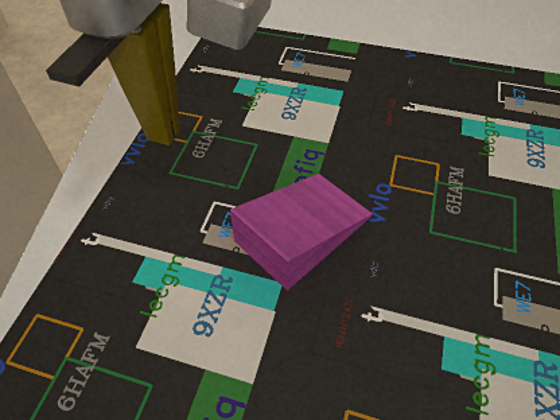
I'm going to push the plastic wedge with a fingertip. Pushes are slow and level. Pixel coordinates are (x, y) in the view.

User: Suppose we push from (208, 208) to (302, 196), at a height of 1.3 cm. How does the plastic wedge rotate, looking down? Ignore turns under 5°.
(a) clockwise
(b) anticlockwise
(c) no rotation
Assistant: a
